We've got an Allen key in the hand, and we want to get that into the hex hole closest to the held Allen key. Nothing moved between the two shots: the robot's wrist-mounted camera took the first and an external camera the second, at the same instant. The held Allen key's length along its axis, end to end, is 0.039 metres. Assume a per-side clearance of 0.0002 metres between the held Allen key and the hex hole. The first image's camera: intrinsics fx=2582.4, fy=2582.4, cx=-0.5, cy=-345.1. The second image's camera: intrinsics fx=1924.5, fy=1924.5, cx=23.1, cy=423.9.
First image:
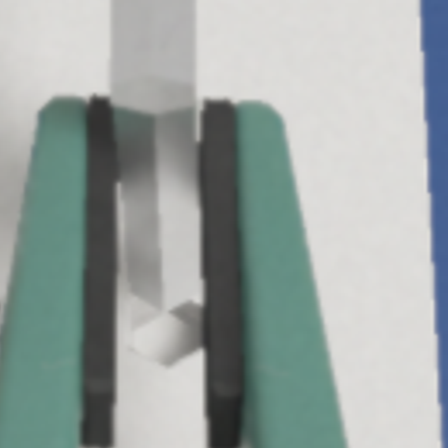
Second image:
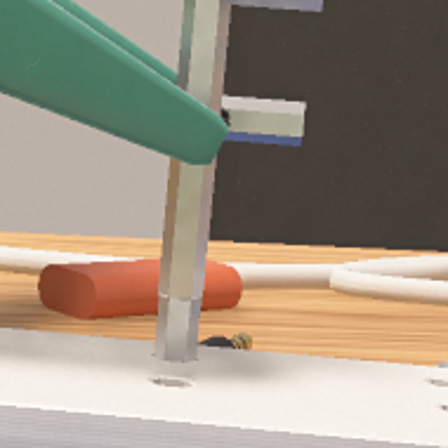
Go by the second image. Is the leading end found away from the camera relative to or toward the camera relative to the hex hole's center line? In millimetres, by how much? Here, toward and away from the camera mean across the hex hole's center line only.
toward, 0.1 mm

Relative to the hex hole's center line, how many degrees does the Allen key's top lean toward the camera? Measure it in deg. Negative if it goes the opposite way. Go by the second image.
0

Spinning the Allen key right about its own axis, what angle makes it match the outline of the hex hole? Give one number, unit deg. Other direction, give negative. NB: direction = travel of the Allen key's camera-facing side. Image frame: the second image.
0

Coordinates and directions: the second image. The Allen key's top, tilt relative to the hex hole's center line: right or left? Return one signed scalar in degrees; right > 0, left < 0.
0
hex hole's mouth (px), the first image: (166, 324)
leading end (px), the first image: (164, 274)
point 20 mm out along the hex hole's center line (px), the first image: (161, 224)
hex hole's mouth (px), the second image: (171, 381)
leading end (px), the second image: (179, 297)
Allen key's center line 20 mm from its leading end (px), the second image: (195, 127)
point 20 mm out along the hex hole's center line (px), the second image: (187, 215)
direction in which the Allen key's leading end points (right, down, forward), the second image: [-0.07, 0.97, 0.25]
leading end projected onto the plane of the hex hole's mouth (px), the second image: (172, 381)
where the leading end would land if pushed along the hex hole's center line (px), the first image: (167, 324)
